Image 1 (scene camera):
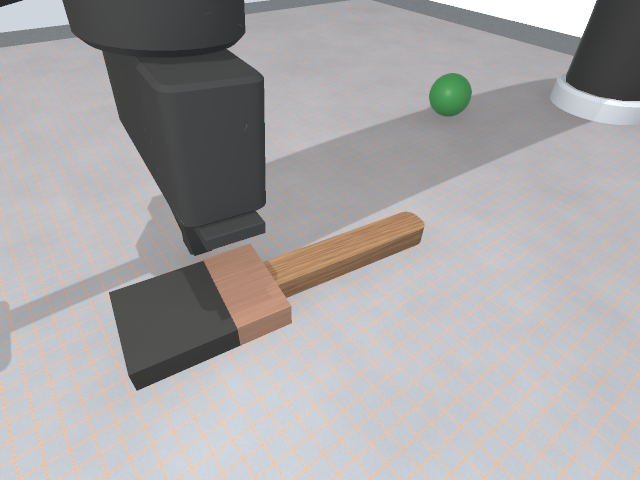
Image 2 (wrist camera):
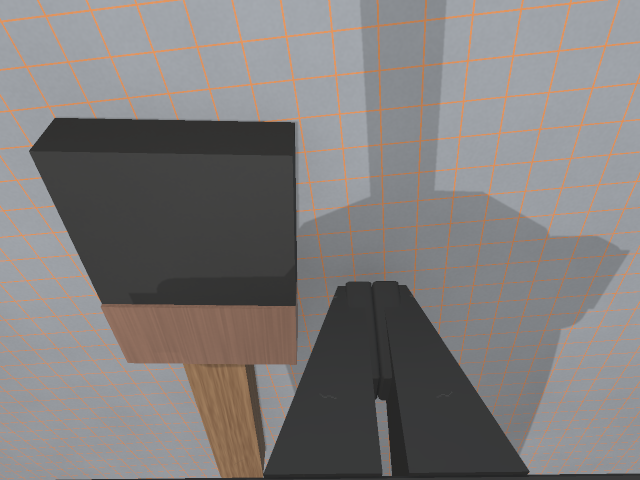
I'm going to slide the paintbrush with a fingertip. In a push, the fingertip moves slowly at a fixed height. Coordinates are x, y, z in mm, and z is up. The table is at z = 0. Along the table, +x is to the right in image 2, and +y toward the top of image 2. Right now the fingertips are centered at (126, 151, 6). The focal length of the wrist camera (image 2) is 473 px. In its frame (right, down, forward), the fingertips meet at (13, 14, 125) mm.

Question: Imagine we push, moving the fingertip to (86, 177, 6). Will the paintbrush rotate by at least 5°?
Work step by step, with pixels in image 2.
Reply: The push goes from (370, 294) to (198, 221).
In image 2, it goes mostly left.
The center of mass is at (214, 336).
The push's line passes above the center of mass.
Pushing left, above the center of mass, turns it counterclockwise.
Answer: Yes

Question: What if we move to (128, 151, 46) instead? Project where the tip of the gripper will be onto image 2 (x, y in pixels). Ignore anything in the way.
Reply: (394, 444)
